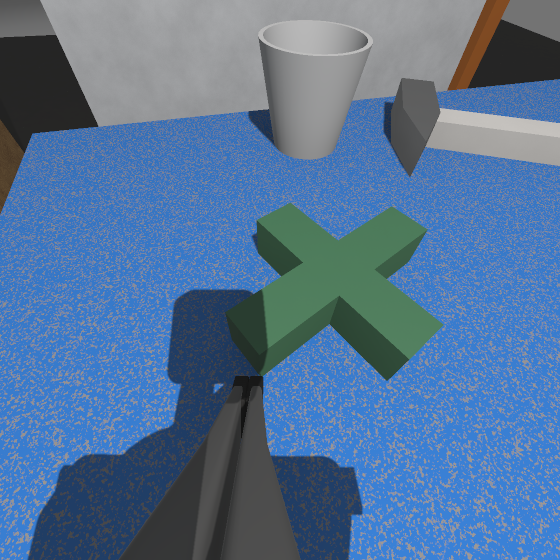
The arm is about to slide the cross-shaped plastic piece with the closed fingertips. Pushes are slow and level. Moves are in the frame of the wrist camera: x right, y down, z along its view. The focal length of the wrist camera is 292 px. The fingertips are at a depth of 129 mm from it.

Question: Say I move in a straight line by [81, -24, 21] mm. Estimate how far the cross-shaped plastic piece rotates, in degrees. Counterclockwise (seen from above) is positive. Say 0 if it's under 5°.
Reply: 27
